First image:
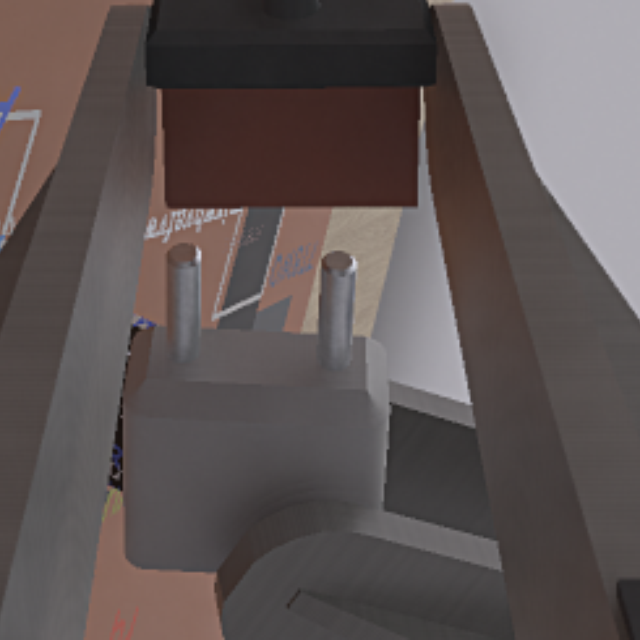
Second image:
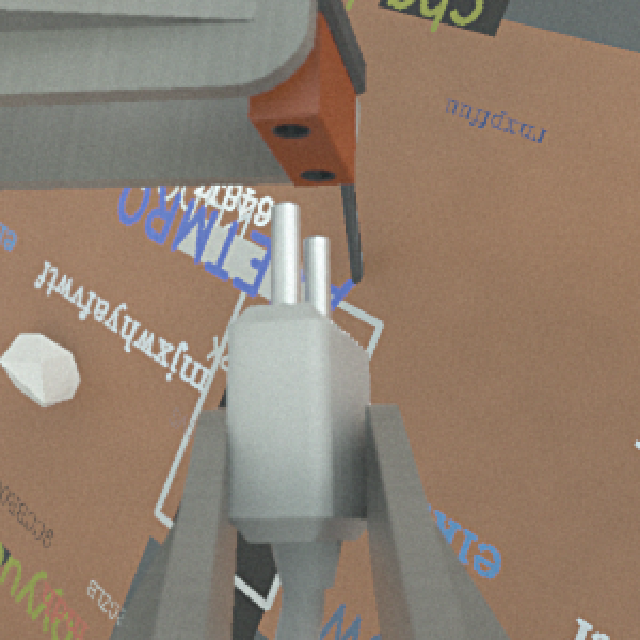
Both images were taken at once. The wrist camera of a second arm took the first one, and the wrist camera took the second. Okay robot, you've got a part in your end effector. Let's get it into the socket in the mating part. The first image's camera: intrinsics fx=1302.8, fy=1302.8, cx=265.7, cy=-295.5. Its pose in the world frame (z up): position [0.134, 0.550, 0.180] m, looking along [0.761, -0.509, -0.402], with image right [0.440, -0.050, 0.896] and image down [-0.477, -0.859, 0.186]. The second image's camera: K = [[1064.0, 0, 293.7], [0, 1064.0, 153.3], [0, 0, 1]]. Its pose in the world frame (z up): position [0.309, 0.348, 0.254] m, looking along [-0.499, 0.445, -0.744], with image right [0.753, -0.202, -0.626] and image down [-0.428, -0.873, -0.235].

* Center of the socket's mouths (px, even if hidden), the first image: (290, 182)
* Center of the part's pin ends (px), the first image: (261, 256)
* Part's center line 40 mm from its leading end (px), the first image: (253, 503)
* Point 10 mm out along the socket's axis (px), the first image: (291, 251)
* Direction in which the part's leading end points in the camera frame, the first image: [0.03, -0.95, -0.32]
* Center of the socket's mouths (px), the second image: (305, 154)
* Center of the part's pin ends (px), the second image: (301, 222)
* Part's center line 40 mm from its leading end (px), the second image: (305, 493)
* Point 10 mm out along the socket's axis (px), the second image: (303, 216)
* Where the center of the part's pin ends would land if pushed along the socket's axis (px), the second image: (303, 163)
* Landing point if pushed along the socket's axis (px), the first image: (260, 188)
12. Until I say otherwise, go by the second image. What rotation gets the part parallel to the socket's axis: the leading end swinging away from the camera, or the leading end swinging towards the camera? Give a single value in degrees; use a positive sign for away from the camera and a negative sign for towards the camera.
2
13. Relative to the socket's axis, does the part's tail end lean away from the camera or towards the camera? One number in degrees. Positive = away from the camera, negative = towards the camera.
2
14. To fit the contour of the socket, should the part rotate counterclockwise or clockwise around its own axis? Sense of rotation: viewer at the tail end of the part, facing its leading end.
Clockwise
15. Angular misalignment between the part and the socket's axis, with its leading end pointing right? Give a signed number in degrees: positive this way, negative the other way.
-2
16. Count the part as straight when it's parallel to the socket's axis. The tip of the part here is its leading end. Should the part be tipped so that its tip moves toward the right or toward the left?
Its tip should move toward the right.
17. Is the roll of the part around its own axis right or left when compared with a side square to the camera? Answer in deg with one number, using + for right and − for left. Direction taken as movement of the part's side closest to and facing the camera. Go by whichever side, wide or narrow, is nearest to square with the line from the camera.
-14
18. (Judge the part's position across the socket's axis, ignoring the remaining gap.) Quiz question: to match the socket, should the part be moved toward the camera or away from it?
Toward it
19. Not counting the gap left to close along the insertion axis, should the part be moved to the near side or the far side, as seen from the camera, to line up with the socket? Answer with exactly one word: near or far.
near
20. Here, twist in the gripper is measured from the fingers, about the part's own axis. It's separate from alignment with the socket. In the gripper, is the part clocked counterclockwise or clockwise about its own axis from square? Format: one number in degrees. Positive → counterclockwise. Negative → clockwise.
15
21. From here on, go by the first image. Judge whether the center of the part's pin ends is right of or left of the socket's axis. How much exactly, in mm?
Left, 4 mm
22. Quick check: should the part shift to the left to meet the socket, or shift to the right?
It should shift to the right.
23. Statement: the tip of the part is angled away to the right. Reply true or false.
true
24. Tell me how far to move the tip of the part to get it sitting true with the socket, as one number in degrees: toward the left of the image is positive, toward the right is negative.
2°
